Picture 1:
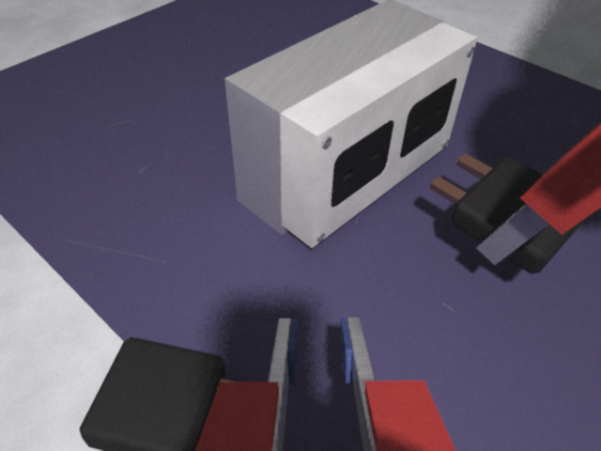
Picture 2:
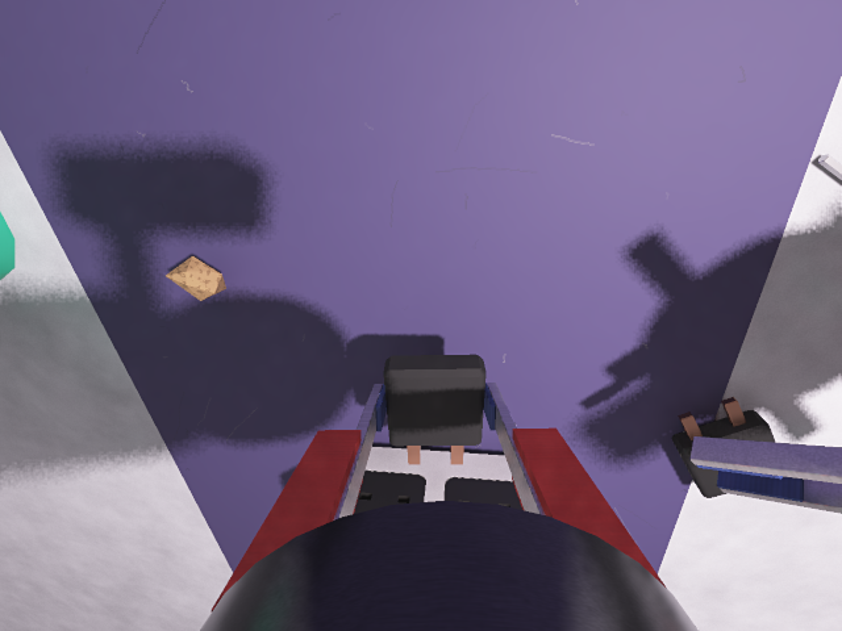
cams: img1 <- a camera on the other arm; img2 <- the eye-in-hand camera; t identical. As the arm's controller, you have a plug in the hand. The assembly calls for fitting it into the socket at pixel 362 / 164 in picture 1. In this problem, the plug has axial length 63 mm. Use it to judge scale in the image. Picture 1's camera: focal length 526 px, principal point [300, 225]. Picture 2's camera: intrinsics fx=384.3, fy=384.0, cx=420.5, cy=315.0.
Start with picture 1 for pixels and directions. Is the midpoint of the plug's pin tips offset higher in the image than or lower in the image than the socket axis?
Higher

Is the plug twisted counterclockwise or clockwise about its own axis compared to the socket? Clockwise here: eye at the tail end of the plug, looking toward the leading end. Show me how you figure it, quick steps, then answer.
Across its leading end, its midline runs from [429, 185] to [463, 155]
Matched to the socket, that would run from [430, 183] to [462, 157]
So it's rolled about 6° counterclockwise
=> Counterclockwise

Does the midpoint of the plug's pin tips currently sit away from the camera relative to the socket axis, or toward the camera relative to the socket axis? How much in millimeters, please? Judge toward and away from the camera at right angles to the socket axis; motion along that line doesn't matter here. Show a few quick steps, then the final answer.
Picture 1: leading end at [446, 170], socket at [362, 164]
Picture 2: leading end at [435, 462], socket at [484, 505]
Let g be the gap along the axis, d the offset away from picture 1's camera, and s the offset downward in picture 1
s ≈ -18.9 mm
In picture 1 it looks 37.0 mm out along the axis: 0.89 g + 0.45 d + 0.02 s = 37.0
In picture 2 it looks -26.6 mm across the axis (right is positive): -0.79 d + 0.62 s = -26.6
Solving: g = 32.5 mm, d = 18.8 mm
=> Away, 18.8 mm
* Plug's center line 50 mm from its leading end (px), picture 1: [538, 223]
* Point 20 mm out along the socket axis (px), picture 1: [393, 184]
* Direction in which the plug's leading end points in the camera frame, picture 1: [-0.70, -0.53, 0.47]
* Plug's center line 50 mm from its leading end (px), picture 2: [434, 385]
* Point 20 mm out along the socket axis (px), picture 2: [486, 481]
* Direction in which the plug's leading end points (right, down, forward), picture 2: [0.03, 0.88, 0.47]
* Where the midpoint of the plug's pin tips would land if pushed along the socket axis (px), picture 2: [436, 502]
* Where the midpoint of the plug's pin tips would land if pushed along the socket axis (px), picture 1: [395, 140]
